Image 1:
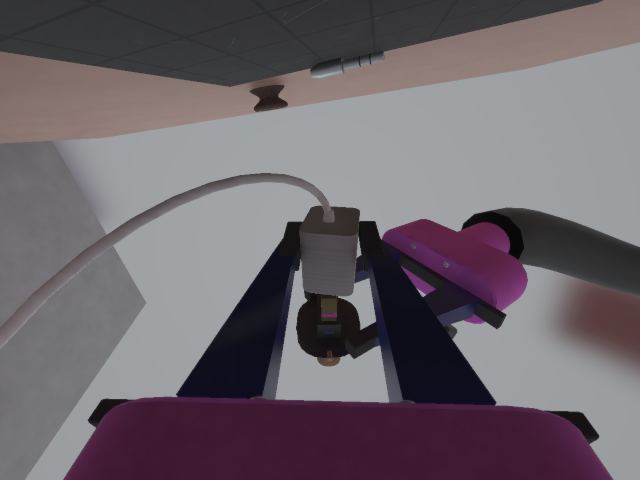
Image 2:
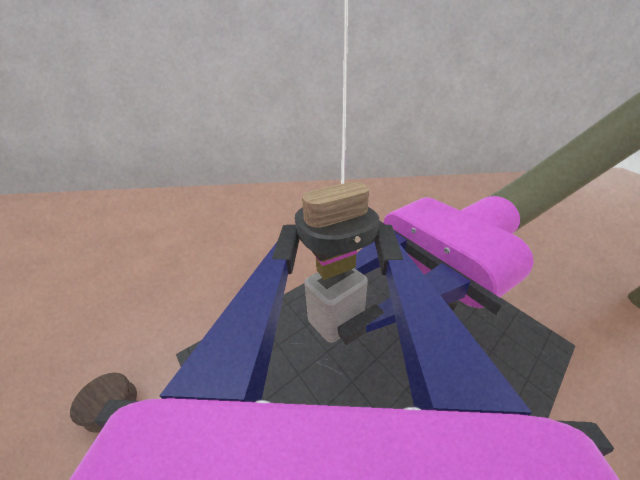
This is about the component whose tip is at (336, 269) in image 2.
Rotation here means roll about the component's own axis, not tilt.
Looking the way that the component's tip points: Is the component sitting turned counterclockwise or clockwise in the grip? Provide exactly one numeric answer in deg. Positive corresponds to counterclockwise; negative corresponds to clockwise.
30
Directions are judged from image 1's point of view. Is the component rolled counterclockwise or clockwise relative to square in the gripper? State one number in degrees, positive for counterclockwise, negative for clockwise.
-30
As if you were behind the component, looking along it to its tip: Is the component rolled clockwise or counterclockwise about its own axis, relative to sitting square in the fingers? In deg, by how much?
30° counterclockwise
